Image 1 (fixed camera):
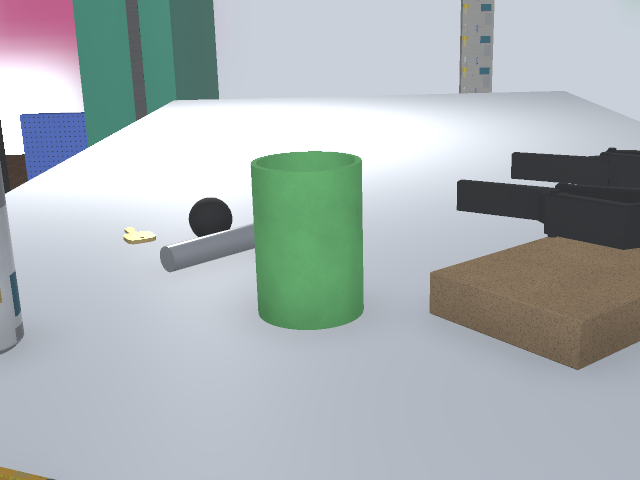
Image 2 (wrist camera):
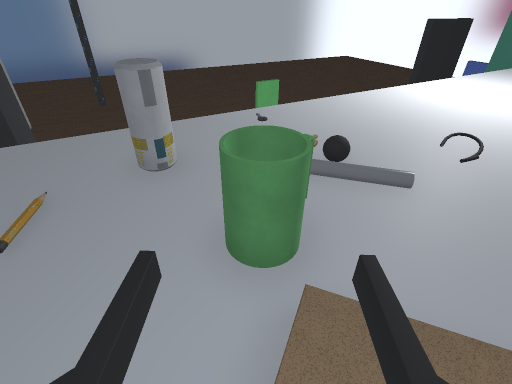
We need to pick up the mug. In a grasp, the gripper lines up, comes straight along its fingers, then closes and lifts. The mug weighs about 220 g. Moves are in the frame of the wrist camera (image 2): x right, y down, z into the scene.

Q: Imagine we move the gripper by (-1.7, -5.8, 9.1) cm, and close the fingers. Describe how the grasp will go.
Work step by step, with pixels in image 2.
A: Open fingertips: (178, 153) and (287, 154)
Their height above the table: 9.9 cm
Way in: a finger hits the mug at (289, 160).
Answer: A finger hits the mug on the way in.
